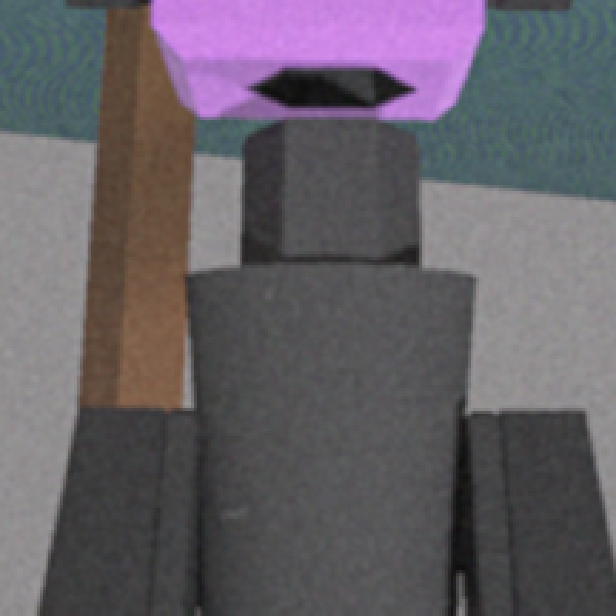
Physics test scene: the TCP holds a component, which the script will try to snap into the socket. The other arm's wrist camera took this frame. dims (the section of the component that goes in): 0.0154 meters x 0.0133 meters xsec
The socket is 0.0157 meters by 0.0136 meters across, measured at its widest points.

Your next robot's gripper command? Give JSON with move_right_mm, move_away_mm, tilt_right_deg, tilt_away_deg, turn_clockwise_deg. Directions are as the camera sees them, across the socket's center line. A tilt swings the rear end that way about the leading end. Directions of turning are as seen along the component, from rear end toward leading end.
{"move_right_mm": 0.0, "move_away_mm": 0.0, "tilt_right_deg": 0, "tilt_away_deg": 0, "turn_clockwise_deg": 0}
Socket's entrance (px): [331, 89]
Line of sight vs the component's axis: 76 degrees
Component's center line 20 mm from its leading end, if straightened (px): [330, 377]
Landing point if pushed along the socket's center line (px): [331, 89]
